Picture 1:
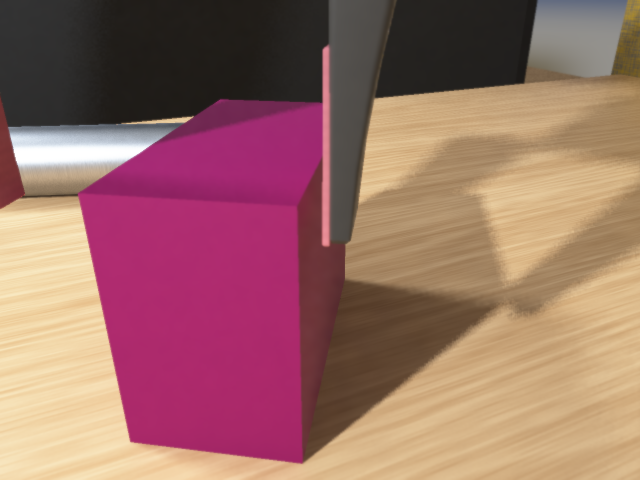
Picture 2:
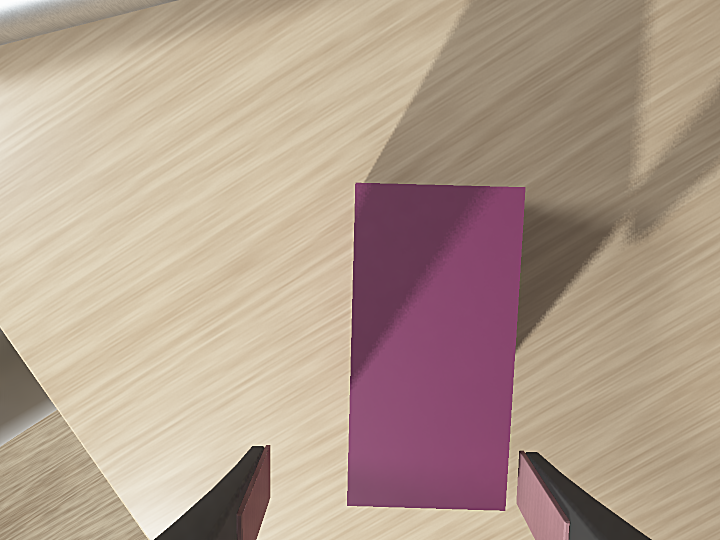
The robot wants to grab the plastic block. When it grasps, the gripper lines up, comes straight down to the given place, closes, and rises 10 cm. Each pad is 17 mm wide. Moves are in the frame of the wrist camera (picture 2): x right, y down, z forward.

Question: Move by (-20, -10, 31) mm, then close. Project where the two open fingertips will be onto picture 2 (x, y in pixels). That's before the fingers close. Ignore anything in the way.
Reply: (229, 411) and (436, 416)

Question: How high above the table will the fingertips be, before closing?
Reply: 31 mm

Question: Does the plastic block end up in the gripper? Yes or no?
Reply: No
